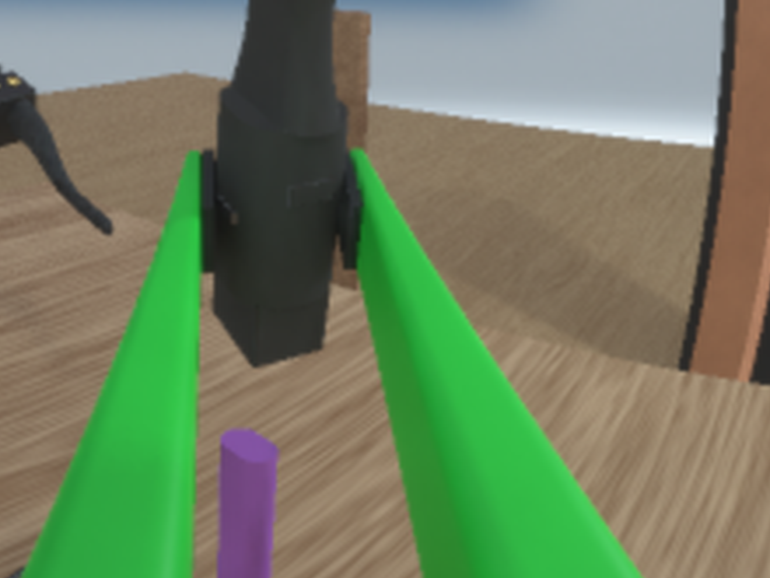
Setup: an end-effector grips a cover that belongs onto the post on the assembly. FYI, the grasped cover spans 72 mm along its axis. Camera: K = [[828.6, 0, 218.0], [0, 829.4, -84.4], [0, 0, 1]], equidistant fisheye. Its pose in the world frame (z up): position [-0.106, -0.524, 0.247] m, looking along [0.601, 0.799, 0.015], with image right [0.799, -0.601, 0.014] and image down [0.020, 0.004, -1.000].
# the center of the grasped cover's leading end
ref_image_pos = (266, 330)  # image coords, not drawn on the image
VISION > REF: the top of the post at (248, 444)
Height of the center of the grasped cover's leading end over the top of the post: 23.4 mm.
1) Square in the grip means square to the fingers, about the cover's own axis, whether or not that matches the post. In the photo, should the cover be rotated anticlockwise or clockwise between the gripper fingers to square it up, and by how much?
It should be rotated 23° clockwise between the fingers.
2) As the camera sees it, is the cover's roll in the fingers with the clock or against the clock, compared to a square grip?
against the clock
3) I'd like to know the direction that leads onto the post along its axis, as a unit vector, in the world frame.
[0.00, 0.00, -1.00]
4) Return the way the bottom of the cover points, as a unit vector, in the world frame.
[0.10, 0.16, -0.98]
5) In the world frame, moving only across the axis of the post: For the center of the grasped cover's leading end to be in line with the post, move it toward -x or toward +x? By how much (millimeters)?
-x, 3.0 mm
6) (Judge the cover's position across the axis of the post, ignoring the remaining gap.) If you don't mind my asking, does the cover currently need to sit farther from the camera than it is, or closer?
closer
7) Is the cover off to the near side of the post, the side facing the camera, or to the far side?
far
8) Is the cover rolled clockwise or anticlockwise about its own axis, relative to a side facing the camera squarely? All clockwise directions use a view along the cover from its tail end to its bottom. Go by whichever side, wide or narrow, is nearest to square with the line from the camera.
anticlockwise
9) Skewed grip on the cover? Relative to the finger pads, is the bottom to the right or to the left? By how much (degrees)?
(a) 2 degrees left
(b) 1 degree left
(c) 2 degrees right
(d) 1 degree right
a
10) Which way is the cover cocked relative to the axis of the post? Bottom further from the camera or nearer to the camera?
further
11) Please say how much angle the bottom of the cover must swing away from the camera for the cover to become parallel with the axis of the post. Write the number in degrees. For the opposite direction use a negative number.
-11
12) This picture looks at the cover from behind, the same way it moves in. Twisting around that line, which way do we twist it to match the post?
Counterclockwise.
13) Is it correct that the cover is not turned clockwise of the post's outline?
No
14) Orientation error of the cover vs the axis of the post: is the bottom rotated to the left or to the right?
left
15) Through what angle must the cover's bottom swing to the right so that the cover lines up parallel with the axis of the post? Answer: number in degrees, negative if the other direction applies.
2
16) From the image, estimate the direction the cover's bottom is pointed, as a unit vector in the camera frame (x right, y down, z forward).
[-0.04, 0.98, 0.17]
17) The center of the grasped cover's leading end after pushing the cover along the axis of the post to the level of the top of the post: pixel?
(261, 439)
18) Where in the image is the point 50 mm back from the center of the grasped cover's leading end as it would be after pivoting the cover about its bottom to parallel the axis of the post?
(274, 43)
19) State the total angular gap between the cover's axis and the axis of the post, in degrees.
11 degrees
